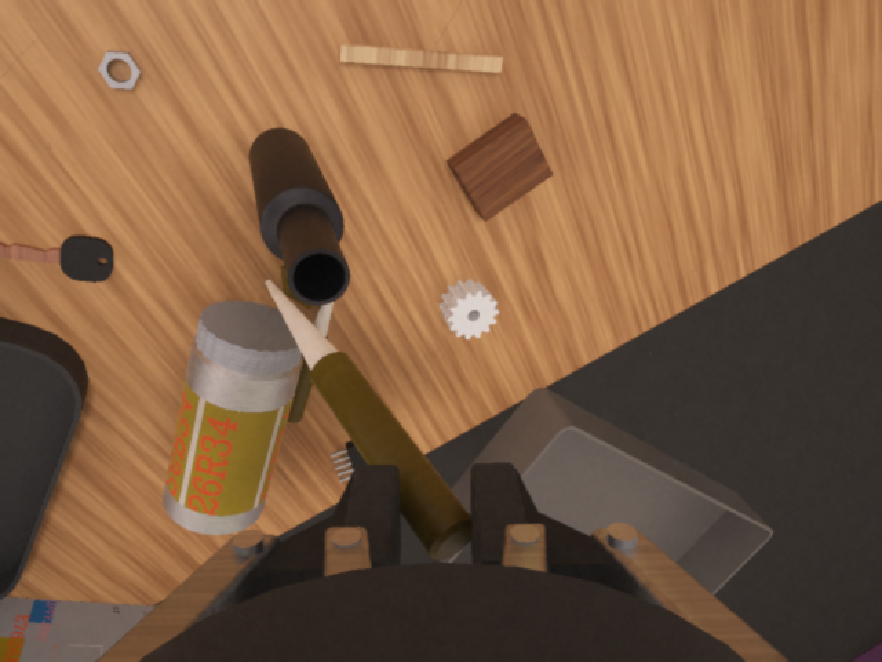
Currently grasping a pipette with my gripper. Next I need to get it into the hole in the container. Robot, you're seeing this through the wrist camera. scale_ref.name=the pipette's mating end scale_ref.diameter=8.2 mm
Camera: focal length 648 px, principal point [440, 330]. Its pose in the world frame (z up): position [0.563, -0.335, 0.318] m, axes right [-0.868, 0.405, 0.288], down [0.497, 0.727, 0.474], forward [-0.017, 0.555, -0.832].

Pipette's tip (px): [268, 282]
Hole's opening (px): [319, 277]
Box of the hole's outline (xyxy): [293, 253, 345, 301]
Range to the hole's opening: 18.5 cm
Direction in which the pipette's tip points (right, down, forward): [-0.55, -0.58, 0.60]
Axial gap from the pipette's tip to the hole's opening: 2 mm
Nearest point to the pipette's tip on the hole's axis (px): [320, 280]
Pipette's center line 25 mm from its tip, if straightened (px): [275, 325]
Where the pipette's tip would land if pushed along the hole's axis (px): [267, 279]
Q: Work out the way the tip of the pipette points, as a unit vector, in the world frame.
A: [0.17, -0.31, -0.93]
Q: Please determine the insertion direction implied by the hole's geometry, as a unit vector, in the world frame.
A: [0.00, 0.00, -1.00]
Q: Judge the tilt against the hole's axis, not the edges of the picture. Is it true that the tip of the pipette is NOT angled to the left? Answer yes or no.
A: no
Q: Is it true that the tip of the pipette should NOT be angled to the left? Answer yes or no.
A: yes
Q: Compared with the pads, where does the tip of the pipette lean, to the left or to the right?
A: Left
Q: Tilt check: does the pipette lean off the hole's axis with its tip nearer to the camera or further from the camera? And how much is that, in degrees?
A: Nearer, 14.3°
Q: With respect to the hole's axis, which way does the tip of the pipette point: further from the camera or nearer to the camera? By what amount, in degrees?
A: Nearer, 14.3°
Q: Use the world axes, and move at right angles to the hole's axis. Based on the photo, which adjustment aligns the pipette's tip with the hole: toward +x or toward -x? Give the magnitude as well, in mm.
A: -x, 12 mm
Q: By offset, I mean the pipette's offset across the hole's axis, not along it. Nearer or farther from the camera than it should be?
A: nearer
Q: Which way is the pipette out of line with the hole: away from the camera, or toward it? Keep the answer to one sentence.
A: It is out of line toward the camera.
